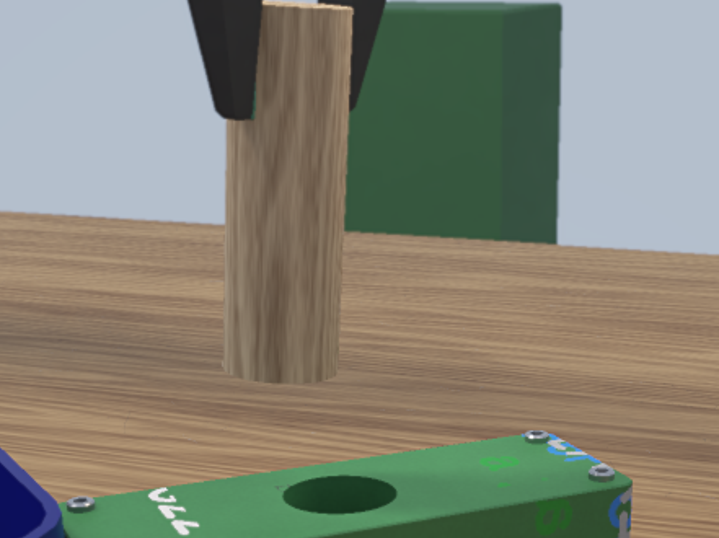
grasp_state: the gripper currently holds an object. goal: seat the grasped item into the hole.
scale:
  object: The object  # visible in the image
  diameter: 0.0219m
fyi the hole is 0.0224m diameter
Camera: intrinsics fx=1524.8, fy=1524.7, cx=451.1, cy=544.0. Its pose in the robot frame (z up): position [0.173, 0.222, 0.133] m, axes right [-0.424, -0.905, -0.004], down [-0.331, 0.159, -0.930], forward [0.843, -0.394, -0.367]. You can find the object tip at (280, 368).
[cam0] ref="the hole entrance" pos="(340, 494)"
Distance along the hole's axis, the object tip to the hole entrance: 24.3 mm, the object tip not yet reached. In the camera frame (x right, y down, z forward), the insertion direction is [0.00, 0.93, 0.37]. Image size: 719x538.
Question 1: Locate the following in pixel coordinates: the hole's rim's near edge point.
(341, 514)

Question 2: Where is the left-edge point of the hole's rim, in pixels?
(282, 496)

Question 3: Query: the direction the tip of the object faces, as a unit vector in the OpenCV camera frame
[-0.07, 0.93, 0.36]

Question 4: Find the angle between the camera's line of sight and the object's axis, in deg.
75°

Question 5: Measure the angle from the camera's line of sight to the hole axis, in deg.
70°

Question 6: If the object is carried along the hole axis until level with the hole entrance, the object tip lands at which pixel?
(286, 488)

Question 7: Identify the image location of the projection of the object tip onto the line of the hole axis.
(336, 373)

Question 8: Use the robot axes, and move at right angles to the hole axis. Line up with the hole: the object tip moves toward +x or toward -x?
-x

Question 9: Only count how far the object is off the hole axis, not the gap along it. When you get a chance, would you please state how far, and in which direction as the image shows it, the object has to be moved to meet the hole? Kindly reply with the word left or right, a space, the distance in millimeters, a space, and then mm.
right 10.4 mm

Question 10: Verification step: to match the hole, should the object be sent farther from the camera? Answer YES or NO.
NO

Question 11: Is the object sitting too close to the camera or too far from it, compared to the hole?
Too far

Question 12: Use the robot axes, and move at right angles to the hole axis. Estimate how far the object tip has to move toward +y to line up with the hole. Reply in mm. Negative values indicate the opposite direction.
-8.4

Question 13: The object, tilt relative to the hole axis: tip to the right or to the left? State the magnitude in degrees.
Left, 4°

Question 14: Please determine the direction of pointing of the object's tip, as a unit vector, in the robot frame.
[0.02, 0.07, -1.00]

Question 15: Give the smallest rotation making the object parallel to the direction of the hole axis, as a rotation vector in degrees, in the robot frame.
[-4, 1, 0]

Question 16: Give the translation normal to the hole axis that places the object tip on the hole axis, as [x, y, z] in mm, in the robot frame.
[-7.6, -8.4, 0.0]
